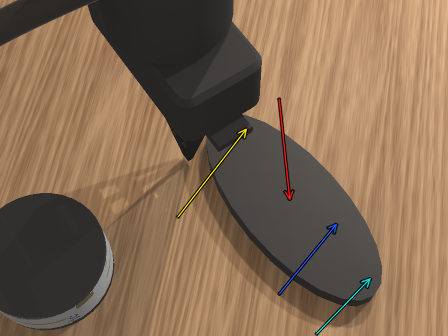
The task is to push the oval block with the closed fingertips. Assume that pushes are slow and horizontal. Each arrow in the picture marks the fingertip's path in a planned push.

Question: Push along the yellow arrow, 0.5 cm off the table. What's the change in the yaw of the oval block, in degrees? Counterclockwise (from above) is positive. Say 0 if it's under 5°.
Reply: -24
